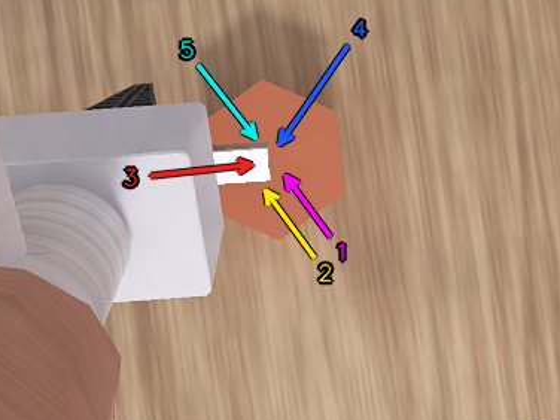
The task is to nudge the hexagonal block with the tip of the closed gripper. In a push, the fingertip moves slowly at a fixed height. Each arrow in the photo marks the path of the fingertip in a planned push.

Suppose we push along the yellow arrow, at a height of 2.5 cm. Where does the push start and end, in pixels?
From [313, 256] to [265, 191]

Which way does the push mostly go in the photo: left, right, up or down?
up

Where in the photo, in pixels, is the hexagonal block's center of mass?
[273, 160]

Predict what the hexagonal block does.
It slides, and turns clockwise by about 20° (seen from above).
